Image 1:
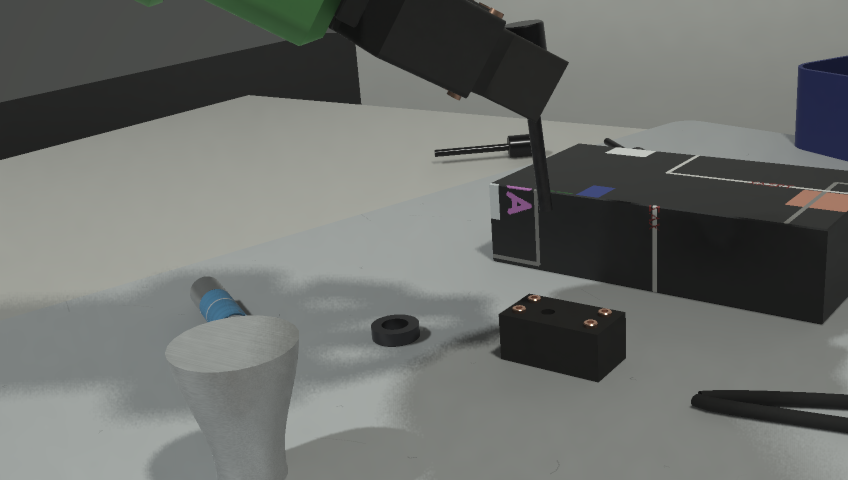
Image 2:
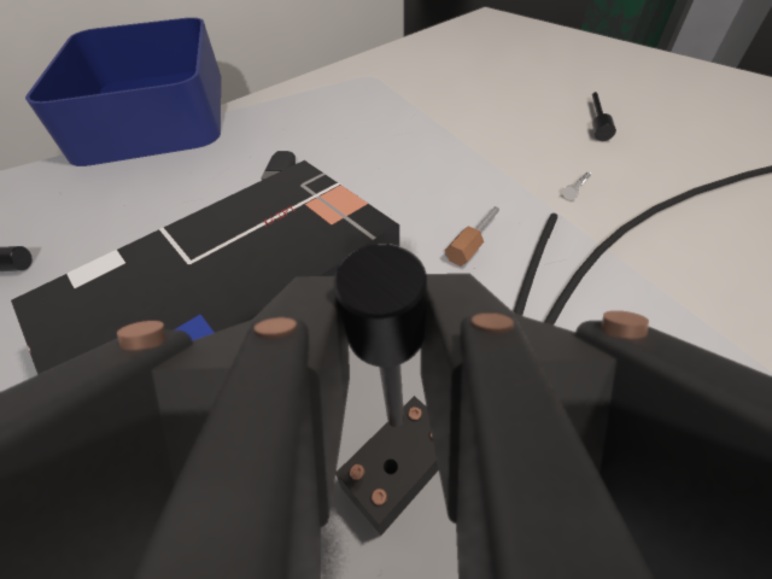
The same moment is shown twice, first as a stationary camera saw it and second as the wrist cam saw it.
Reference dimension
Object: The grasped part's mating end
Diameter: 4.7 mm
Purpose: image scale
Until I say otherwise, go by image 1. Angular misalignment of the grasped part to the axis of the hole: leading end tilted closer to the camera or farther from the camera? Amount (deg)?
0.0 degrees

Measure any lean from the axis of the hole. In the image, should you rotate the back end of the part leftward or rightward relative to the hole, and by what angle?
Rightward, 5.0°

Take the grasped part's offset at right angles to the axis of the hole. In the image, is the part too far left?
No

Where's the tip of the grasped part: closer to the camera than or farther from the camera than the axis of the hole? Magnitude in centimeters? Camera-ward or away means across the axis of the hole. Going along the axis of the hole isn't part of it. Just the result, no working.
closer, 0.2 cm

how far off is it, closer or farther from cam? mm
closer, 2 mm
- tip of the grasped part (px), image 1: (545, 210)
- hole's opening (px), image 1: (547, 311)
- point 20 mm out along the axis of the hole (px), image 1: (545, 260)
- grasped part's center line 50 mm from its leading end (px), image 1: (527, 69)
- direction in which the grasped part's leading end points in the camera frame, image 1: [0.16, 0.94, 0.31]
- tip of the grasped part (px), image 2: (395, 418)
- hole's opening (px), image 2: (390, 466)
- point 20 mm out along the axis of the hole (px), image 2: (389, 445)
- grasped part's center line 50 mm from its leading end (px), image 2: (385, 327)
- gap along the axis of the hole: 4.0 cm
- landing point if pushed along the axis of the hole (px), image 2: (397, 466)
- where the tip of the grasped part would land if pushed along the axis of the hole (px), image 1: (549, 314)
